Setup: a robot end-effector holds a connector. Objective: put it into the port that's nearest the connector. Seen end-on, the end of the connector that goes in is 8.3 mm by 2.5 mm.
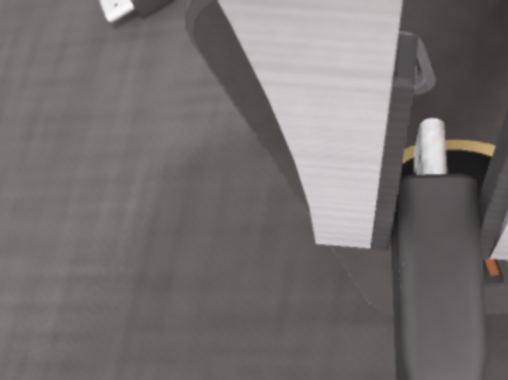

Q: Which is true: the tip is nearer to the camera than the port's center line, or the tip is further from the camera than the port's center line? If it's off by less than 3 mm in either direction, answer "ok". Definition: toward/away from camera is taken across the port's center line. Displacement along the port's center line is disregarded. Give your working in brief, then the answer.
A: Tip at (428, 137), port at (405, 64)
Gap along the axis ≈ 10.5 mm
Pushed straight in, it lands at (431, 56)
Its miss has a component of 8.5 px nearer to the camera
Scale that way ≈ 5.87 px/mm
Offset = 8.5 / 5.87 = 1.4 mm
Final answer: ok
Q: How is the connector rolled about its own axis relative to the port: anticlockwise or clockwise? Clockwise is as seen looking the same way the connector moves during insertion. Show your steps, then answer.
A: Across its tip, its midline runs from (416, 137) to (440, 137)
Matched to the port, that would run from (417, 139) to (440, 135)
So it's rolled about 19° clockwise
Final answer: Clockwise
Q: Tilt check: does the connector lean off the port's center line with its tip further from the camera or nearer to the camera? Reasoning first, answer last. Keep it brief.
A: Tip at (428, 137)
20 mm back along its center line: (437, 317)
If it were straight, that would be at (423, 310)
The difference has a component of 7.3 px further from the camera
At about 4.11 px/mm, that's 7.3 / 4.11 = 1.8 mm
Its back end leans asin(1.8 / 20) = 5° that way, so its tip points nearer to the camera
Final answer: Nearer
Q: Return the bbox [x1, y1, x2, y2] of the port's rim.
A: [385, 38, 425, 88]
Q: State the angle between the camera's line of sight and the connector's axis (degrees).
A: 61°
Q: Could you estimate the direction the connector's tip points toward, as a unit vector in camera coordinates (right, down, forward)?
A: [-0.01, -0.95, 0.30]
